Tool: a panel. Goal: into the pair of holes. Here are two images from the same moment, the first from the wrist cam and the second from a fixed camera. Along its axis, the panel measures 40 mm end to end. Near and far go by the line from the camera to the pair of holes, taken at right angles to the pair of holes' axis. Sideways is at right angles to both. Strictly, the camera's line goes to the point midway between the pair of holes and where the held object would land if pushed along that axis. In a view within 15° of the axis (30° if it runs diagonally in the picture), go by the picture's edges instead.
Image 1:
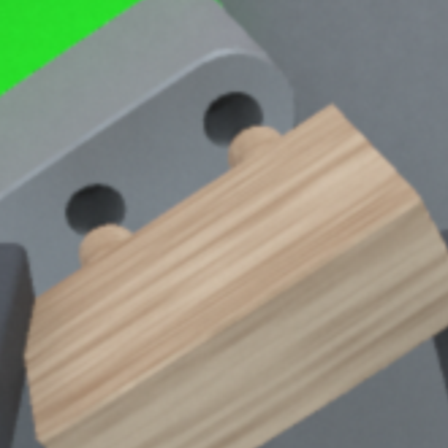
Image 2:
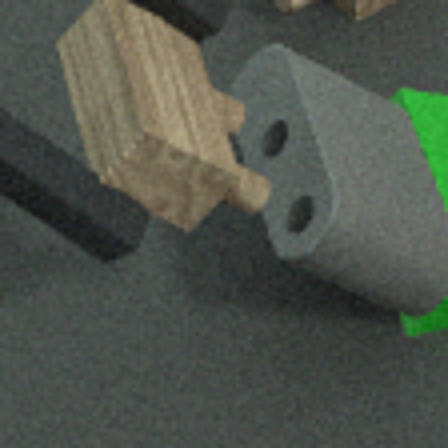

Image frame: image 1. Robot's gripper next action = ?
It's lined up and straight, so slide it straight in.
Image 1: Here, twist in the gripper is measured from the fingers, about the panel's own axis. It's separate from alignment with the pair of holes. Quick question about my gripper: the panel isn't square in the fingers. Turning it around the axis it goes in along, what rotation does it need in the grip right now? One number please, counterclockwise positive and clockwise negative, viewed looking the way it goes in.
-29°
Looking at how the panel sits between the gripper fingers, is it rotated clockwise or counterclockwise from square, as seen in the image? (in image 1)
Counterclockwise
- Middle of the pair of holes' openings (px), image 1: (163, 166)
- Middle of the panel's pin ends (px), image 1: (181, 201)
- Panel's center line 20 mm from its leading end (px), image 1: (217, 277)
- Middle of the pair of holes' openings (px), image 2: (287, 176)
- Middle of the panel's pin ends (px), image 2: (246, 158)
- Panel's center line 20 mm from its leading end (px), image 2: (173, 122)
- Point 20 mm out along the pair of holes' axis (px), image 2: (215, 142)
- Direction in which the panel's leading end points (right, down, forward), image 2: [0.70, 0.34, 0.63]
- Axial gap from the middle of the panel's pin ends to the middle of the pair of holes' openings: 11.3 mm
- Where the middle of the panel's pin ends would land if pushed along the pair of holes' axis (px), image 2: (286, 177)
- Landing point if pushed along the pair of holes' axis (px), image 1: (165, 167)
